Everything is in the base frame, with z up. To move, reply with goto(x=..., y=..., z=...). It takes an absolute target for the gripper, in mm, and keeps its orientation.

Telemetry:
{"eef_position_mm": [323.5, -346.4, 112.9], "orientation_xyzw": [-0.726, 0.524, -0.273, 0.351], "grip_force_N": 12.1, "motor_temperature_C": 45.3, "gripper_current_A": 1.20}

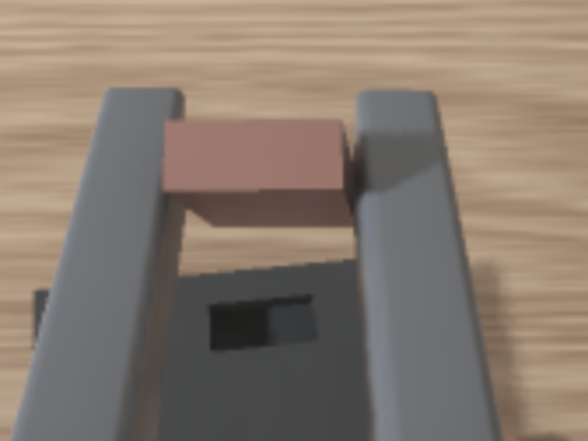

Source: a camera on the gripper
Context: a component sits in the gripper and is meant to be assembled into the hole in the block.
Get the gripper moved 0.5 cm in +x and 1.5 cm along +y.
goto(x=328.5, y=-331.4, z=112.9)
